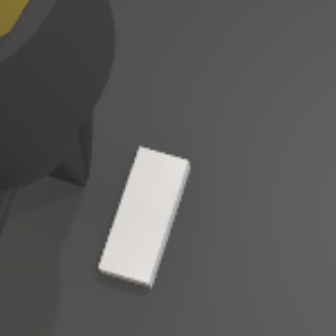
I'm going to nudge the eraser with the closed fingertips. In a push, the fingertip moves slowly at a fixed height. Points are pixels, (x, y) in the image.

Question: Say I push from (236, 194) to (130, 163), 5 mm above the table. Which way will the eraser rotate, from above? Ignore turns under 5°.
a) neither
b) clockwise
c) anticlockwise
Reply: c
